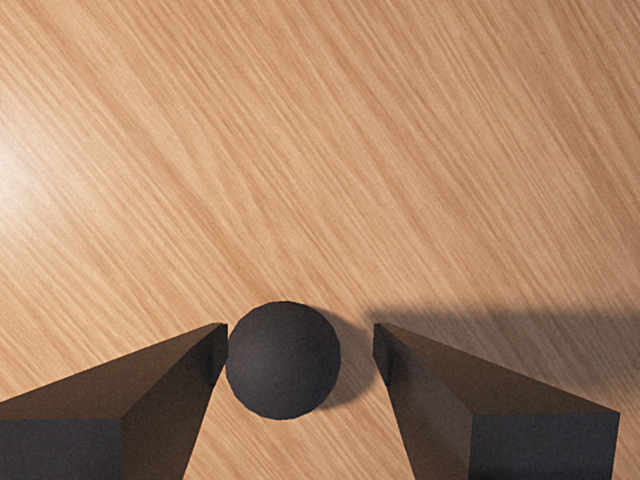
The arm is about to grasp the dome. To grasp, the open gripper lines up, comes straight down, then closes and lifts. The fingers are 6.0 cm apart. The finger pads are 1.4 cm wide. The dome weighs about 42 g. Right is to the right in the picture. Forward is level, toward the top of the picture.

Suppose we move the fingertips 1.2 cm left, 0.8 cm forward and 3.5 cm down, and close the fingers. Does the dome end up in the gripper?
No
